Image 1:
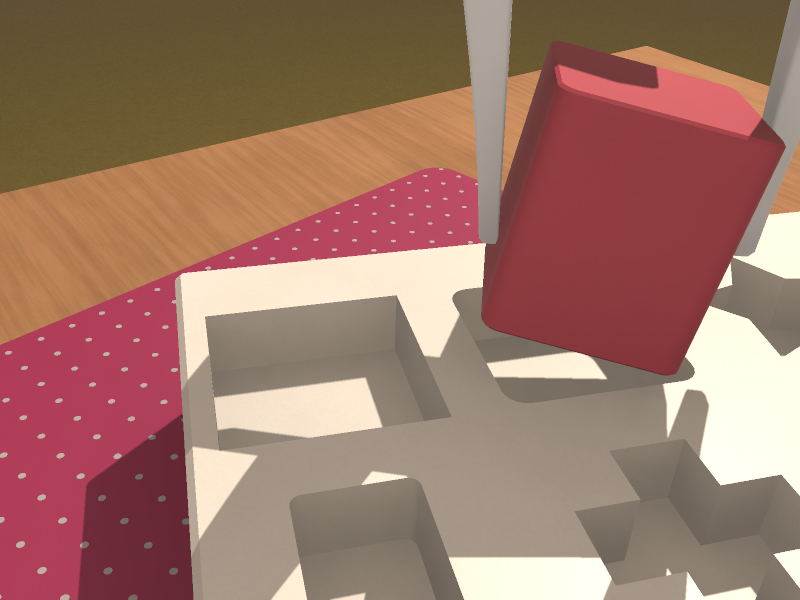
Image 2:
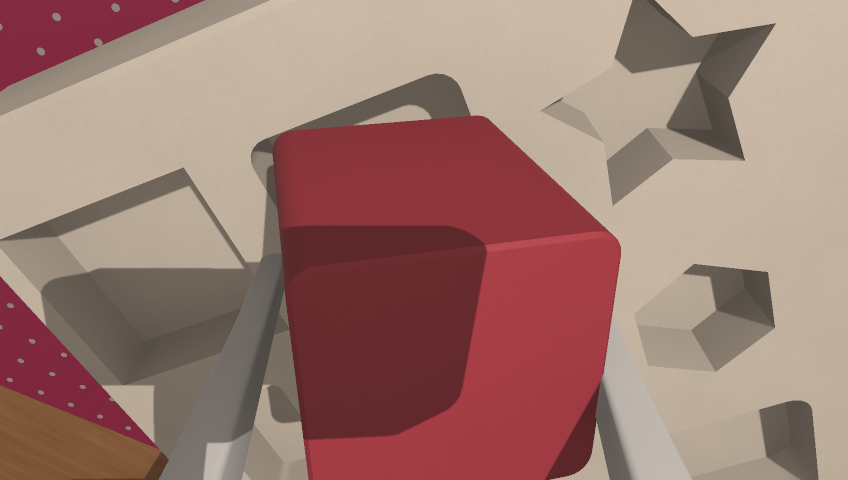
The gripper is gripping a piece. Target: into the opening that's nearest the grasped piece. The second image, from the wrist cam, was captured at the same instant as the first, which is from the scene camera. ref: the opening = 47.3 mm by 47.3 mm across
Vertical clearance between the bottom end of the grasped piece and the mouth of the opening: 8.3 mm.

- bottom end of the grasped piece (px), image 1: (573,305)
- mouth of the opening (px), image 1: (566,331)
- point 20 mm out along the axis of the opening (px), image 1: (578,261)
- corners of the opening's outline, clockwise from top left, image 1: (446,291), (611,272), (703,378), (509,406)
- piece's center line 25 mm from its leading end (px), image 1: (609,212)
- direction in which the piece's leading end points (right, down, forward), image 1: [-0.23, 0.84, 0.48]
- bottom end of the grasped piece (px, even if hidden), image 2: (390,223)
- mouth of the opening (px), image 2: (388,201)
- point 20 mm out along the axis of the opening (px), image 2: (388,251)
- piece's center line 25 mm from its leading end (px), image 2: (416,284)
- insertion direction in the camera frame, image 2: [-0.04, -0.53, 0.85]
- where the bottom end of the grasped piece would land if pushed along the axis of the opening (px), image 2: (390,204)
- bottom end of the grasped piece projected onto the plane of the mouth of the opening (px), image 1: (568,333)

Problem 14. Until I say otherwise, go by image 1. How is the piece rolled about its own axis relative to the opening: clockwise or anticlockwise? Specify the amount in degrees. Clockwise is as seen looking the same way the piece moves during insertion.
clockwise, 21°

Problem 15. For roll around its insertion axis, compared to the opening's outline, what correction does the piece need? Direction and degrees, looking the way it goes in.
Counterclockwise 21°

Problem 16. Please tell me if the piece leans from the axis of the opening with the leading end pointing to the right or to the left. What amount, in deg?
left, 10°

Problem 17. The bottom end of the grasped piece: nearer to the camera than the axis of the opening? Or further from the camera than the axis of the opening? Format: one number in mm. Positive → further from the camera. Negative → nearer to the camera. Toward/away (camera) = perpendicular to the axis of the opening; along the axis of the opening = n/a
-1

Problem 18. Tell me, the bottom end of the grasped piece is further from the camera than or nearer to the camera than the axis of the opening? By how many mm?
nearer, 1 mm

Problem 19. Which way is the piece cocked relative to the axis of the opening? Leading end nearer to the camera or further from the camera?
nearer

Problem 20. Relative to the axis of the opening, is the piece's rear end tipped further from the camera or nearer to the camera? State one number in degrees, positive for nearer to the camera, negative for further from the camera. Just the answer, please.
-6

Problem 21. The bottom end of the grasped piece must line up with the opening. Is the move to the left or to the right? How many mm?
0 mm

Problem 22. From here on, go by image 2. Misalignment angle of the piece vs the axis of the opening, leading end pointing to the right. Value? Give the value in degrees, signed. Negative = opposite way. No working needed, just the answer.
-11

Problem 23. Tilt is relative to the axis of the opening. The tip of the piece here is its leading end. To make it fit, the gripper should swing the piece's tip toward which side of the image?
Right

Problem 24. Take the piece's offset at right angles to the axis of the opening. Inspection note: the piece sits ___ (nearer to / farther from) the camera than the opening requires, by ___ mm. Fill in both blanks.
Farther from, 1 mm

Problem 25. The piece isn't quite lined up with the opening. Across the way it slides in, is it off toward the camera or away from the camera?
away
